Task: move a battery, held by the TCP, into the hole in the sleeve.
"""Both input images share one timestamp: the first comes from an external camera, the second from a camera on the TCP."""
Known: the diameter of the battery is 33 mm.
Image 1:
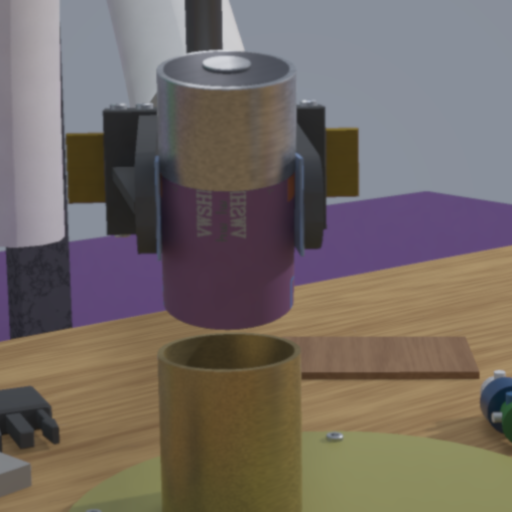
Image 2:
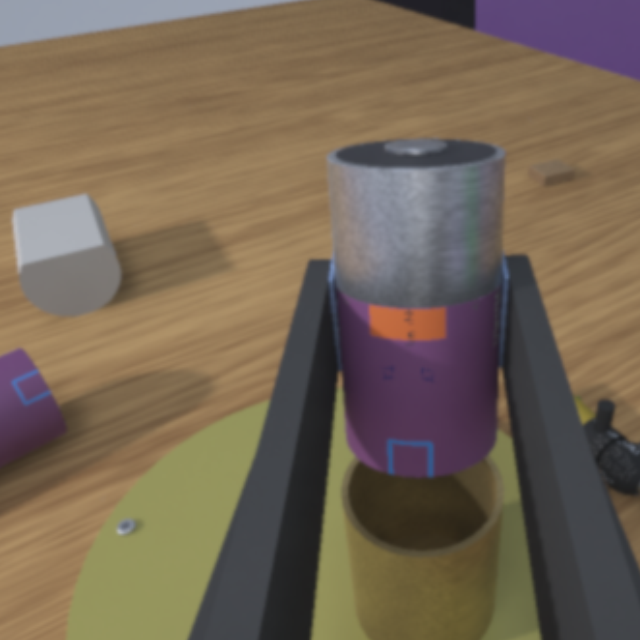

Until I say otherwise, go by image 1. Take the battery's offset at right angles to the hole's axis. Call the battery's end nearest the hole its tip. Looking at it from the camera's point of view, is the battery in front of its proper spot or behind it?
front
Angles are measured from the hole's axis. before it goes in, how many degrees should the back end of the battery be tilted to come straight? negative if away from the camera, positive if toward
-13°
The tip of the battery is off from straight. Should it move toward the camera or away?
toward
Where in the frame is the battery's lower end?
(228, 301)
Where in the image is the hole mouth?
(229, 350)
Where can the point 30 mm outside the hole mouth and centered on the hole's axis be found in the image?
(227, 236)
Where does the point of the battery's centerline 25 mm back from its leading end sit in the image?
(227, 209)
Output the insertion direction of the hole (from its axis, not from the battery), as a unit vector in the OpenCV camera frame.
[0.01, 0.99, 0.17]
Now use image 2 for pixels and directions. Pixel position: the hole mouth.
(422, 486)
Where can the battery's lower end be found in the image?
(421, 432)
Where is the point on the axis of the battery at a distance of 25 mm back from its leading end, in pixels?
(419, 328)
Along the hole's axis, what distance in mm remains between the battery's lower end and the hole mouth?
13.9 mm
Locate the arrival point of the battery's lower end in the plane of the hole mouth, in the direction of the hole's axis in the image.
(422, 475)
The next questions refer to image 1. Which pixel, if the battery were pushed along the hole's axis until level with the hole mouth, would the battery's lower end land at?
(229, 354)
